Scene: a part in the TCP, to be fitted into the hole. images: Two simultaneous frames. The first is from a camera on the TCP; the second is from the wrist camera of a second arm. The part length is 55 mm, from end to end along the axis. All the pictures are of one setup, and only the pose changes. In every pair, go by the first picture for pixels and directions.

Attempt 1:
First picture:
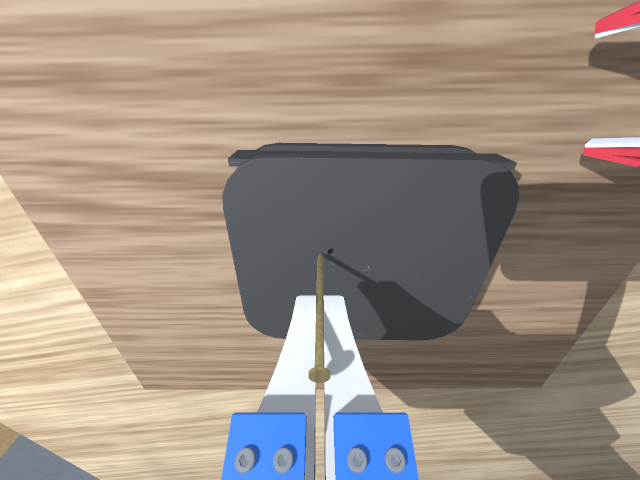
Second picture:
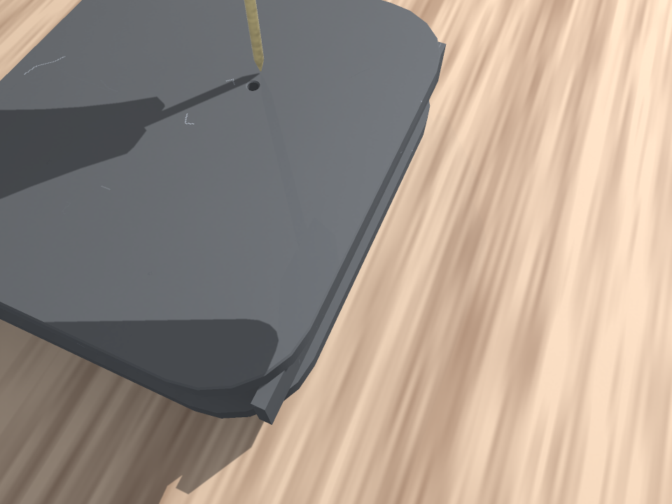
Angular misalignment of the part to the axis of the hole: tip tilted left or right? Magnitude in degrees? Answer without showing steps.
0°
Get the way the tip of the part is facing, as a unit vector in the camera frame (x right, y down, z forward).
[0.01, -0.53, 0.85]

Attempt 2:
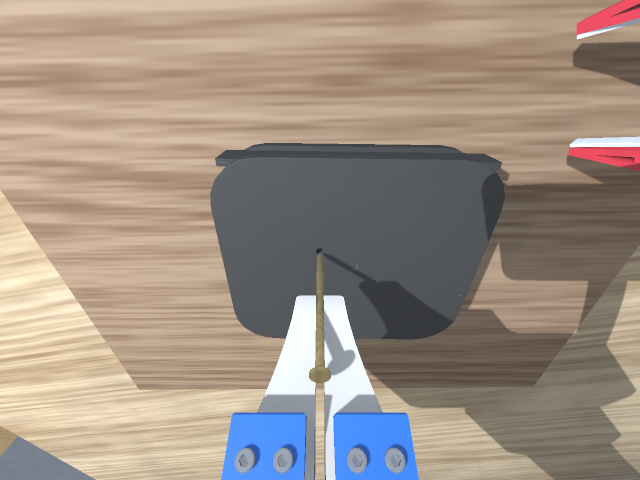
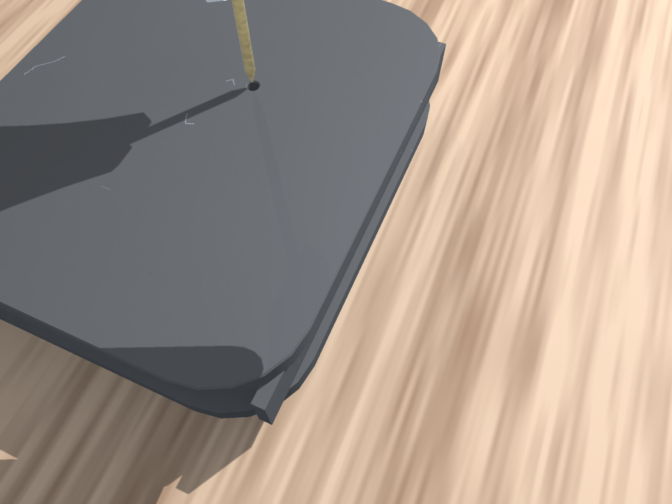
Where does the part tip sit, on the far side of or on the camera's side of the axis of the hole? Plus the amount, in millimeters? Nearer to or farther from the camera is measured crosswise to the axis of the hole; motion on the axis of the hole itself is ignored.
0.0 mm
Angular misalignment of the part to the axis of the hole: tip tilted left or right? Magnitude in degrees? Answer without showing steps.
0°
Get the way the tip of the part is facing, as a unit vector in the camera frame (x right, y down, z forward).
[0.00, -0.53, 0.85]

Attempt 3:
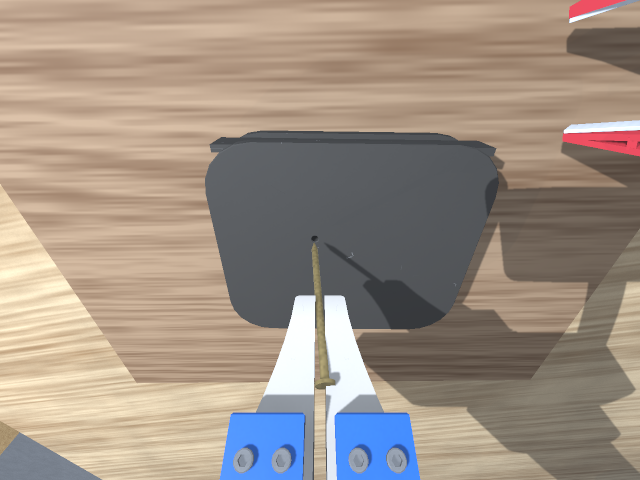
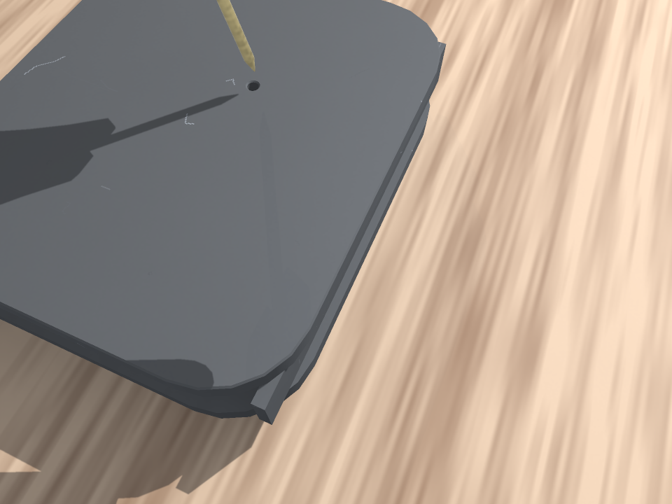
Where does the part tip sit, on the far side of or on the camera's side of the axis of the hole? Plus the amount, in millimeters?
1.0 mm to the camera's side
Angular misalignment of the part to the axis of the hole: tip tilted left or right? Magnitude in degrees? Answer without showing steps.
4° left
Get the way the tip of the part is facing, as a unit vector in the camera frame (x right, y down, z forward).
[-0.07, -0.69, 0.72]

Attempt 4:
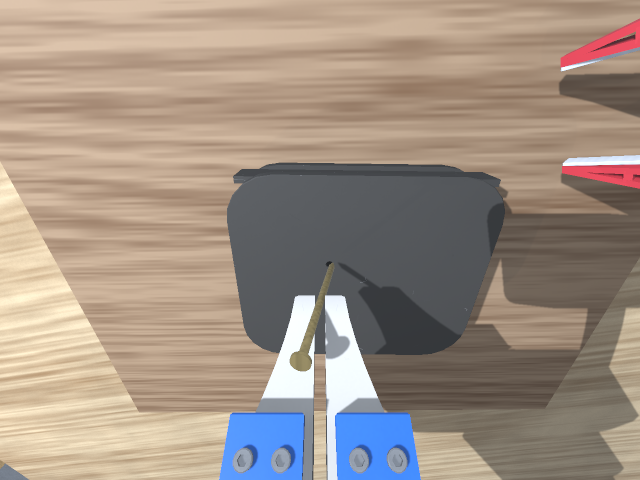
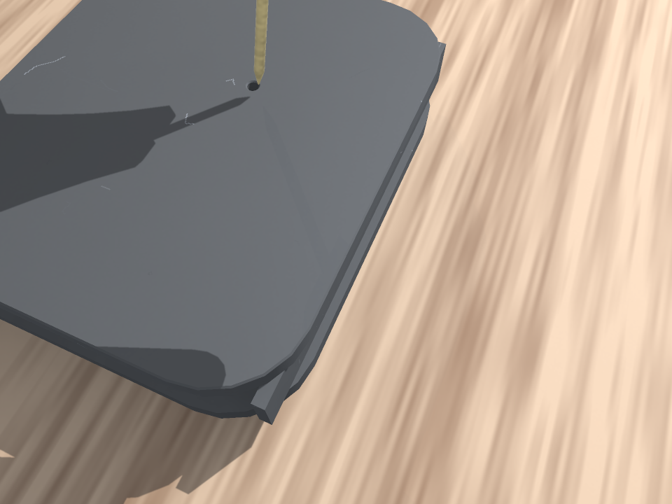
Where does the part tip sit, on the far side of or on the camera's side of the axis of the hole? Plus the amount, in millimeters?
2.5 mm to the camera's side
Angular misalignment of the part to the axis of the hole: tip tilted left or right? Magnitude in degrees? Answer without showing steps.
11° right
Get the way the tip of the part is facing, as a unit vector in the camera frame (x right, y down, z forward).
[0.19, -0.37, 0.91]

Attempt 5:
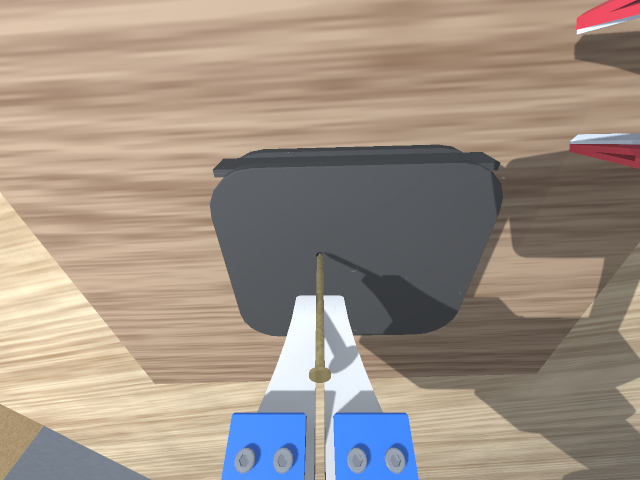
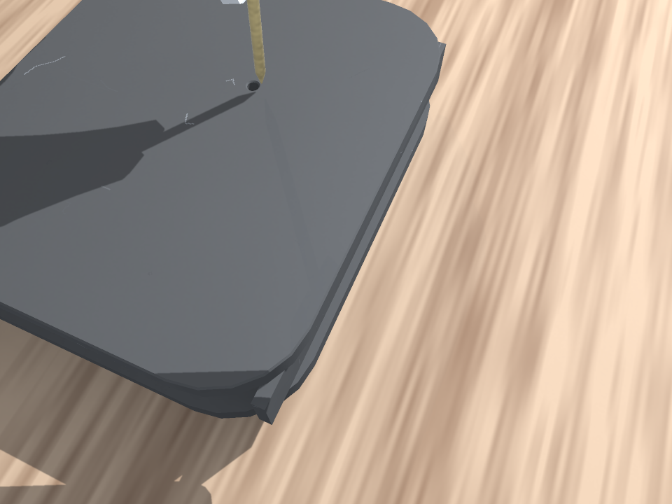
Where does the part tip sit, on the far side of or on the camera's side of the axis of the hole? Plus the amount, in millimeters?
2.7 mm to the camera's side
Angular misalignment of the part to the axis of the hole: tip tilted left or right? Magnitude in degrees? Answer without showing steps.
0°
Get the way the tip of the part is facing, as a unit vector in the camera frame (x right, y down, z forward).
[0.00, -0.53, 0.85]

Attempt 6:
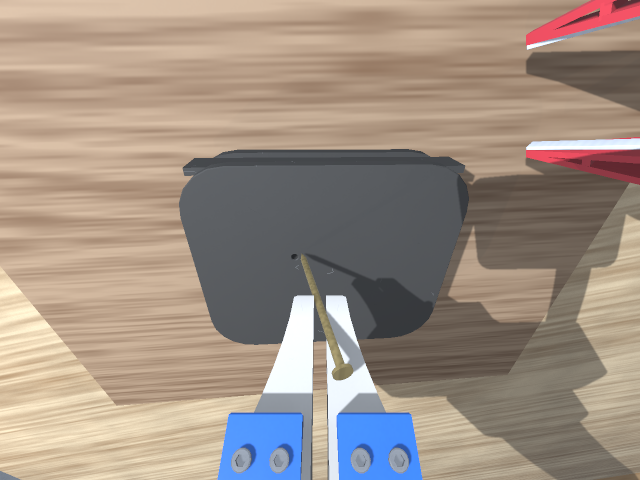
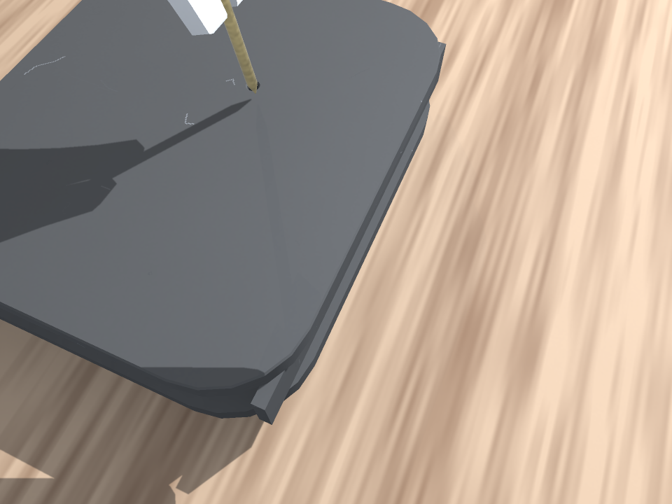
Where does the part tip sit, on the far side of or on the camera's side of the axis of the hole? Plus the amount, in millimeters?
2.7 mm to the camera's side
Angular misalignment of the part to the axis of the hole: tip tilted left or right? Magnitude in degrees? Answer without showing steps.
10° left
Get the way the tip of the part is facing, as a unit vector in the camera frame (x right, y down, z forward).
[-0.25, -0.52, 0.82]
